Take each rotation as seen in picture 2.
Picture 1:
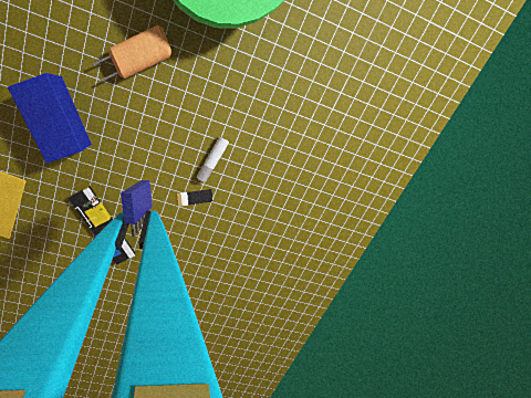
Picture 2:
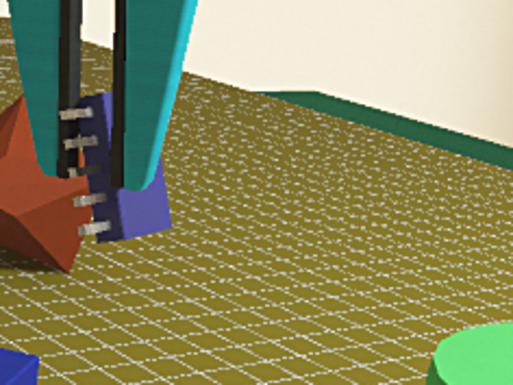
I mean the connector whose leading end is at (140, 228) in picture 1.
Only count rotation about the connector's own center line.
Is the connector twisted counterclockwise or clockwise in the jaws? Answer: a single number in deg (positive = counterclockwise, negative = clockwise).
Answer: 16
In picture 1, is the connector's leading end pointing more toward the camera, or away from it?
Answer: away
